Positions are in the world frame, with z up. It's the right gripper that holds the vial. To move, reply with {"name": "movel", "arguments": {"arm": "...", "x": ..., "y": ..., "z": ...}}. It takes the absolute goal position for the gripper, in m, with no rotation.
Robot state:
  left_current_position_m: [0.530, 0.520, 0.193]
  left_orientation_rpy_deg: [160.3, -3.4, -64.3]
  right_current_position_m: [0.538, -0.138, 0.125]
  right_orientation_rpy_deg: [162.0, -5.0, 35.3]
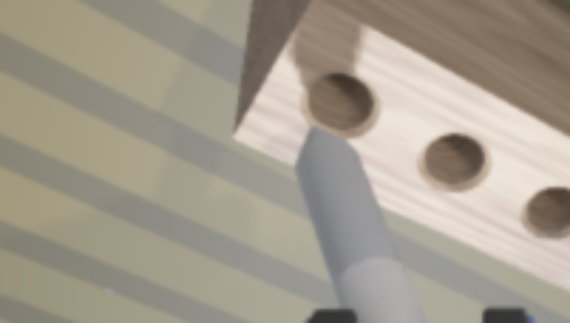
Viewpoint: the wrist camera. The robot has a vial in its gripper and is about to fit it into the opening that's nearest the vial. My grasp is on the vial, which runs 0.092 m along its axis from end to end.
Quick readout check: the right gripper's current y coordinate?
-0.138
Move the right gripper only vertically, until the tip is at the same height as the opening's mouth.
{"name": "movel", "arguments": {"arm": "right", "x": 0.538, "y": -0.138, "z": 0.119}}
